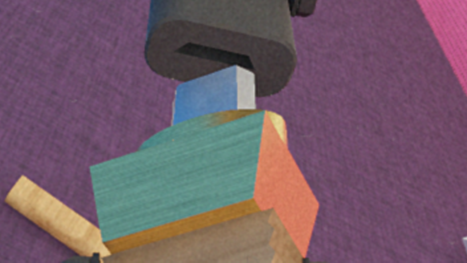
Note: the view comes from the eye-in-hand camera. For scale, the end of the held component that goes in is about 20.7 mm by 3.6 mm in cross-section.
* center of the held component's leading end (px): (210, 80)
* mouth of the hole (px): (216, 55)
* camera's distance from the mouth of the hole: 18.9 cm
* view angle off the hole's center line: 39°
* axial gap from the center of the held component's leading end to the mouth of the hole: 13 mm
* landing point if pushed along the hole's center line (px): (210, 45)
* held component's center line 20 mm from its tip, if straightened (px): (209, 145)
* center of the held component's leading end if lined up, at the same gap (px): (216, 90)
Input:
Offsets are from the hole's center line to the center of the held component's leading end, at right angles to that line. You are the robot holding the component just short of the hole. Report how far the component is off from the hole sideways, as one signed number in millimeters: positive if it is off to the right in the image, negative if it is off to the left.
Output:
-2 mm
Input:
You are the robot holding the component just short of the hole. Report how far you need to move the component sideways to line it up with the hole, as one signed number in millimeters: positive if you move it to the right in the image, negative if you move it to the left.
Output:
+2 mm
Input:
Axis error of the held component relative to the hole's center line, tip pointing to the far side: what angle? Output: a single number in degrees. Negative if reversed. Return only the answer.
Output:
-1
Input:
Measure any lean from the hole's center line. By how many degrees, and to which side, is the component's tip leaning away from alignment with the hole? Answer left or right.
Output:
2 degrees, right
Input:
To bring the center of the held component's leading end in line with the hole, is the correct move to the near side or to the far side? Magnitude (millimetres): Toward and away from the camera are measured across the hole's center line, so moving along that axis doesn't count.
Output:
far side, 3 mm
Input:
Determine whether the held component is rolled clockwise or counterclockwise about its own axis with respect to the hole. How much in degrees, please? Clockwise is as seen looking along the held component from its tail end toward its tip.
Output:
counterclockwise, 40°
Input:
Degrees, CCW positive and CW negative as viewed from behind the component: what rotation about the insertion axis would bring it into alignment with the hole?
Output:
-40°
